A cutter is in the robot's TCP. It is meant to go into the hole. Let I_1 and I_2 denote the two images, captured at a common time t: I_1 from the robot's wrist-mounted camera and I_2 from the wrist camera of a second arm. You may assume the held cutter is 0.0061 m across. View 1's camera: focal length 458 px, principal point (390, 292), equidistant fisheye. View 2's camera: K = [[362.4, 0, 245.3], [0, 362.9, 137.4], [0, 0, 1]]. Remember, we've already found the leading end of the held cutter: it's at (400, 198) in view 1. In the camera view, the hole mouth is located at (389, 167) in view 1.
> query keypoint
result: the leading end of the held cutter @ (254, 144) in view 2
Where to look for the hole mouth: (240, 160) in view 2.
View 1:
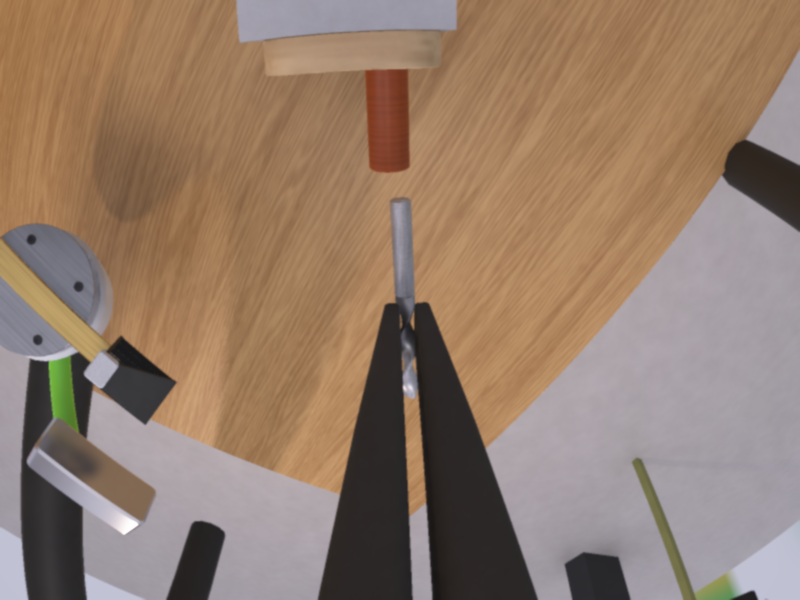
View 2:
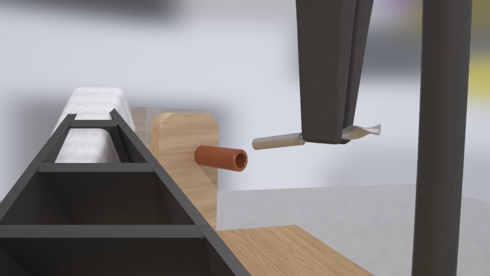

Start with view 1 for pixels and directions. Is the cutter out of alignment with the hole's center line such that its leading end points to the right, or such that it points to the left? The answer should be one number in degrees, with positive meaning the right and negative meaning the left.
-1
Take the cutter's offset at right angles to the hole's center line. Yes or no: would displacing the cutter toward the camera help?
No
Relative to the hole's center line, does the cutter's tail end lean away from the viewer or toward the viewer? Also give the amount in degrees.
Toward, 10°
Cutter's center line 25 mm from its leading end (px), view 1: (404, 281)
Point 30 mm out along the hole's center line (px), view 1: (392, 257)
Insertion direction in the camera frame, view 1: [-0.03, -0.85, -0.52]
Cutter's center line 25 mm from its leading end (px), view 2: (295, 139)
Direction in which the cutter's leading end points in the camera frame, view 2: [-0.77, 0.11, 0.63]
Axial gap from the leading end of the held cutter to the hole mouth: 6.7 mm
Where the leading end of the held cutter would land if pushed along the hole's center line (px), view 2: (245, 143)
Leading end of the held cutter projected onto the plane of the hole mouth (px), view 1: (399, 176)
